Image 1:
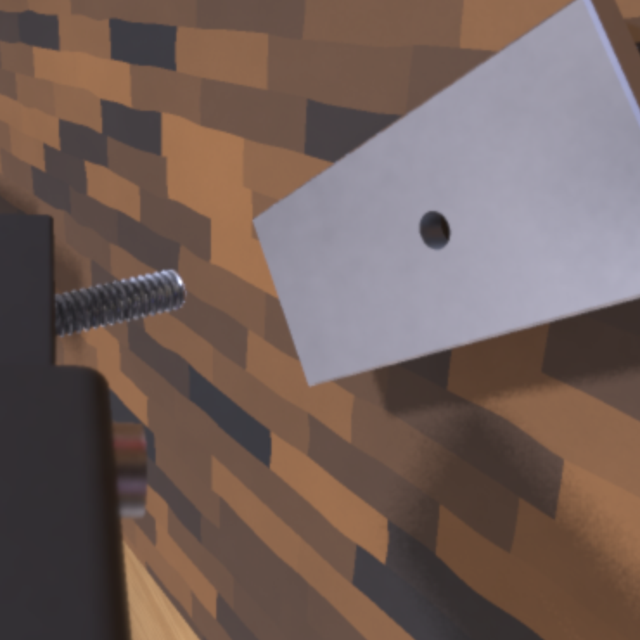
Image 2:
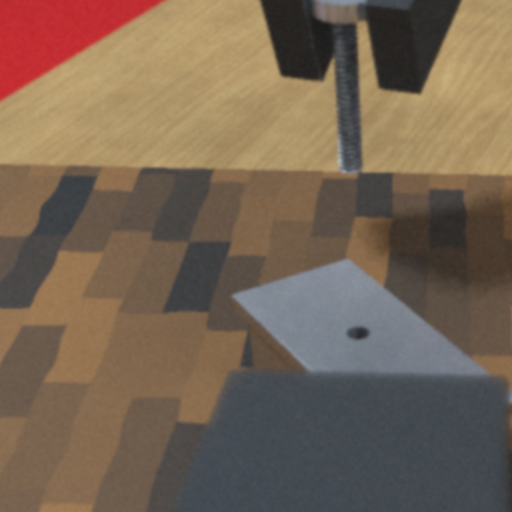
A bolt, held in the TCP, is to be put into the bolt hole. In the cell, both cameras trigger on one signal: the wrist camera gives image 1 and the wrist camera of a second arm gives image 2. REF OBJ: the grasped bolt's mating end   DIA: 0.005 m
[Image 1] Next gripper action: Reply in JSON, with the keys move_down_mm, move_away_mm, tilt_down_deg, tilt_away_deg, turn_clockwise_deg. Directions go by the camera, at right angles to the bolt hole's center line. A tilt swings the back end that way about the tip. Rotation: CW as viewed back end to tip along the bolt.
{"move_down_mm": 0.0, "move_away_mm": 0.0, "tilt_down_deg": 0, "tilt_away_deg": 0, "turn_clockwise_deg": 0}
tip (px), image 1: [176, 288]
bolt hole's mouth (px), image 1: [434, 230]
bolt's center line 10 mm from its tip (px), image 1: [99, 306]
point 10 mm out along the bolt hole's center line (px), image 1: [375, 243]
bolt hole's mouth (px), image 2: [358, 333]
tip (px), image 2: [351, 169]
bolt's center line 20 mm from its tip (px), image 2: [346, 73]
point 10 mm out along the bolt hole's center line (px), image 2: [356, 294]
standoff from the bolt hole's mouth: 39.8 mm
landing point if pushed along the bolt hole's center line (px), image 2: [358, 333]
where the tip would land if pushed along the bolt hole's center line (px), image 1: [434, 230]
